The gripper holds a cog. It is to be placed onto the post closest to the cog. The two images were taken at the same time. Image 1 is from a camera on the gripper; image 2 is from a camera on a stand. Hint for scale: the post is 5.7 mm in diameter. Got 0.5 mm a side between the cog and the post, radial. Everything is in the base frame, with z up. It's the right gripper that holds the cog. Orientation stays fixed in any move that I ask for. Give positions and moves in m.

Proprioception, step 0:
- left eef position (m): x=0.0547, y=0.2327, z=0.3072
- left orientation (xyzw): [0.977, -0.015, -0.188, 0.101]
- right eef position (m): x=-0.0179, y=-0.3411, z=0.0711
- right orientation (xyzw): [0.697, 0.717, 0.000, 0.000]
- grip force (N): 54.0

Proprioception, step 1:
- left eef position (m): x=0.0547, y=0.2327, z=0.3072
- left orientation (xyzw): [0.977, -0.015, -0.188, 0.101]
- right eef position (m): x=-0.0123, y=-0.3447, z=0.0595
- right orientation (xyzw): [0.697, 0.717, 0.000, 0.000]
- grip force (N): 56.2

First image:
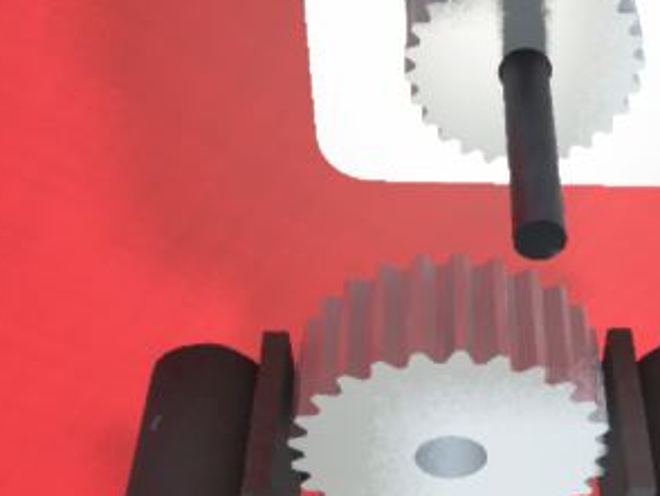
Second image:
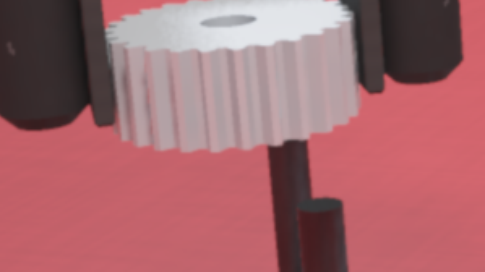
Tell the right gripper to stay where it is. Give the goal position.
x=-0.0123, y=-0.3447, z=0.0595

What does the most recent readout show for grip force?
56.2 N

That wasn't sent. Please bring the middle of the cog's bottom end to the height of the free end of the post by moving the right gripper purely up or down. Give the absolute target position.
x=-0.0123, y=-0.3447, z=0.0462
